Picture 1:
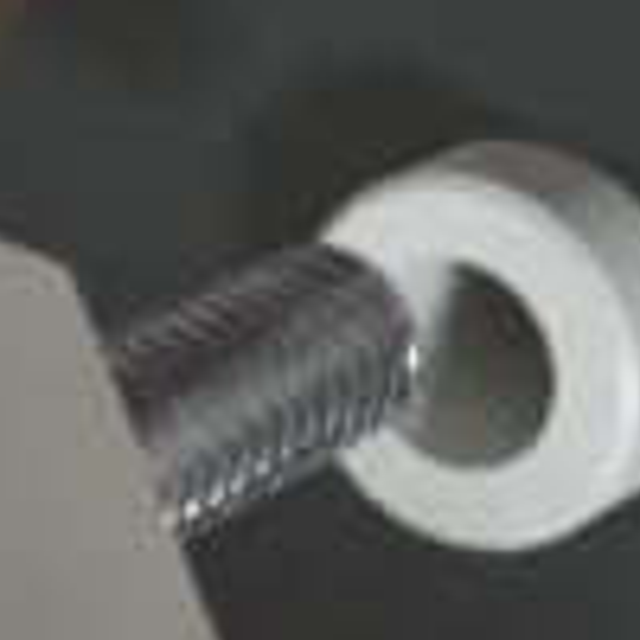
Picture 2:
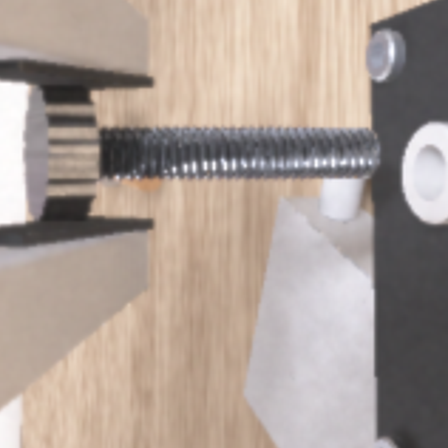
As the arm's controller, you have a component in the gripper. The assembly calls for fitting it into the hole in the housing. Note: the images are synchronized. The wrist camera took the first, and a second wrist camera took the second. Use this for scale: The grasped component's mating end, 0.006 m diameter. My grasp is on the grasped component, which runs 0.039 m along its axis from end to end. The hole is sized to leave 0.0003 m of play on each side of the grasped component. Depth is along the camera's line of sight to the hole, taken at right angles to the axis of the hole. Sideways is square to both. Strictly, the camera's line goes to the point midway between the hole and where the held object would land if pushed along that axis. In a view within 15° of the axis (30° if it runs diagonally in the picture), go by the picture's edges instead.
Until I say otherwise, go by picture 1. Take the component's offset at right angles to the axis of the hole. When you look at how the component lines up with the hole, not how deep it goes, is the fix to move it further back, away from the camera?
Yes

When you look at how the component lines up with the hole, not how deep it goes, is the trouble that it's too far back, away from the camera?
No

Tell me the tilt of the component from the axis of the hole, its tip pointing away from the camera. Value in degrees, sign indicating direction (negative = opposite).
-1

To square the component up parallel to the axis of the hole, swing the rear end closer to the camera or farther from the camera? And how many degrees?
1 degree closer

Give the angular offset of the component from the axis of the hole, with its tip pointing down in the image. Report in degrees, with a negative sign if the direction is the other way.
-1

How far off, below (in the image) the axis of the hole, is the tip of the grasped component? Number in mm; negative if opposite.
-2.2
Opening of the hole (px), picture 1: (456, 364)
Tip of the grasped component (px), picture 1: (334, 338)
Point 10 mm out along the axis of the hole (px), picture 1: (278, 455)
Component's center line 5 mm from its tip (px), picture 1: (239, 387)
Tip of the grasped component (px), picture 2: (367, 153)
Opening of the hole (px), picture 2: (429, 173)
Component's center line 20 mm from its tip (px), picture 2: (203, 153)
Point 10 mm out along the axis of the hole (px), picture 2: (350, 170)
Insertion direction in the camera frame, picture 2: [0.97, 0.03, 0.24]
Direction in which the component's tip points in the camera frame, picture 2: [0.97, 0.00, 0.25]
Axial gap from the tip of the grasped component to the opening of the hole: 7.0 mm
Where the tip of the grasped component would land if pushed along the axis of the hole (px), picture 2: (421, 154)
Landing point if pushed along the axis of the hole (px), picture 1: (457, 278)
